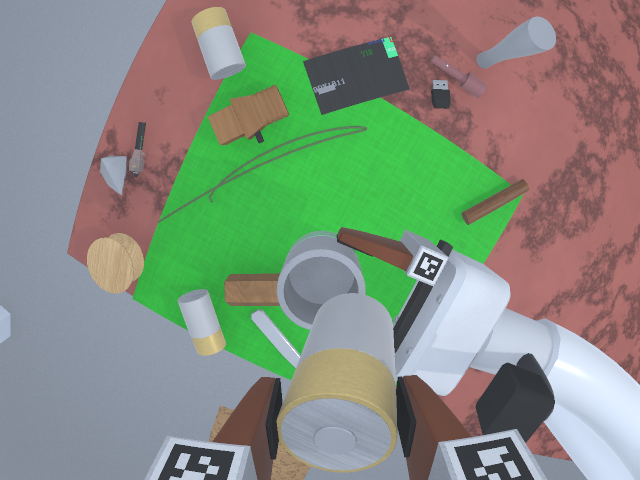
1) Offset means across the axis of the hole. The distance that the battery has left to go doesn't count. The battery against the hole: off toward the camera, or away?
away

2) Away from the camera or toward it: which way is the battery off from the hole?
away

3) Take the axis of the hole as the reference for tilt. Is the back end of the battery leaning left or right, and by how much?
Left, 8°

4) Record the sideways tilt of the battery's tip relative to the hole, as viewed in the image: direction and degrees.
Right, 8°

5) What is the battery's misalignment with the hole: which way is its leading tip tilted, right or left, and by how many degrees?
Right, 8 degrees

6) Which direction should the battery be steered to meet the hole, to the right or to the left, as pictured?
It should be steered to the left.

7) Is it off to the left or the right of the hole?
right

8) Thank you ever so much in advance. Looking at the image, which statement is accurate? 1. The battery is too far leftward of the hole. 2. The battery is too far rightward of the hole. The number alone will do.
2
